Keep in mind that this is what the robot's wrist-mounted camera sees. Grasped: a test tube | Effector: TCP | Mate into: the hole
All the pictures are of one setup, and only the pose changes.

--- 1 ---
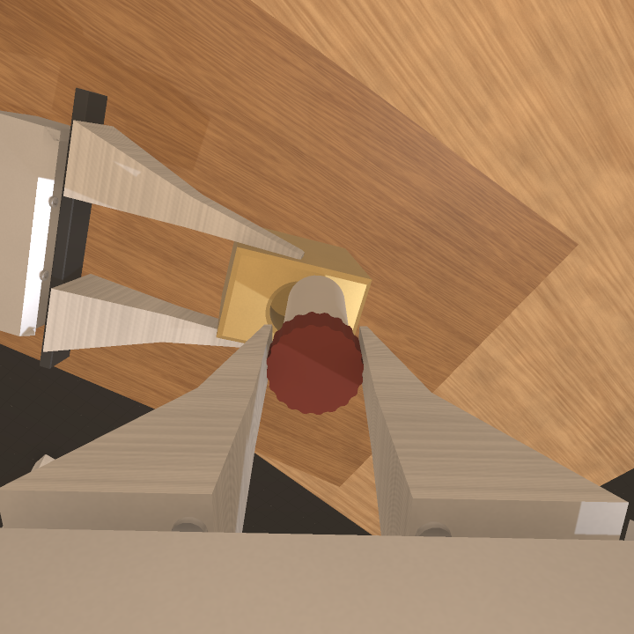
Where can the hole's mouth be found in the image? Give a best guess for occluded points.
(298, 312)
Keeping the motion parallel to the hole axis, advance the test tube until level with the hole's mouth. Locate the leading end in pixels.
(313, 295)
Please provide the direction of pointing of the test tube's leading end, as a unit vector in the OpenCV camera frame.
[0.01, -0.33, 0.94]

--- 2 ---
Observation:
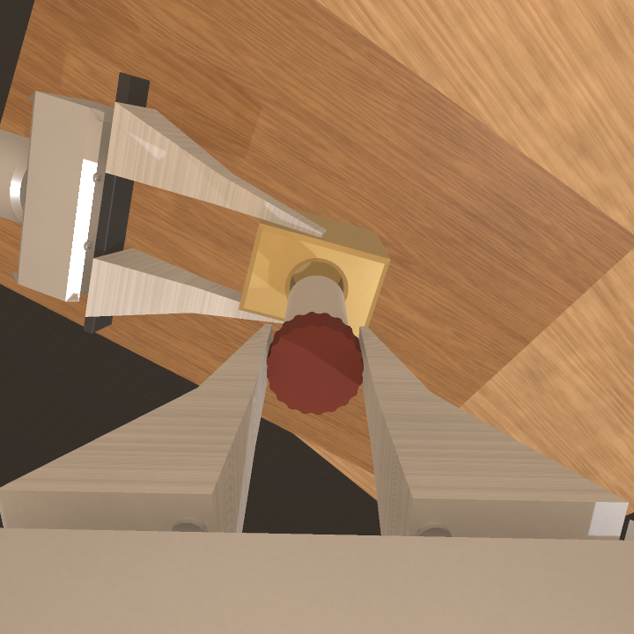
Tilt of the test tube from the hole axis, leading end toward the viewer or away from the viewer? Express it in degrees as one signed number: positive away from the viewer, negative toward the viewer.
0
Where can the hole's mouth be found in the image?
(316, 289)
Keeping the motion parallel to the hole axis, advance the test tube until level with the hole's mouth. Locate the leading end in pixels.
(316, 289)
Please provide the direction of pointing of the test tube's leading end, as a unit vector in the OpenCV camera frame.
[0.01, -0.33, 0.94]
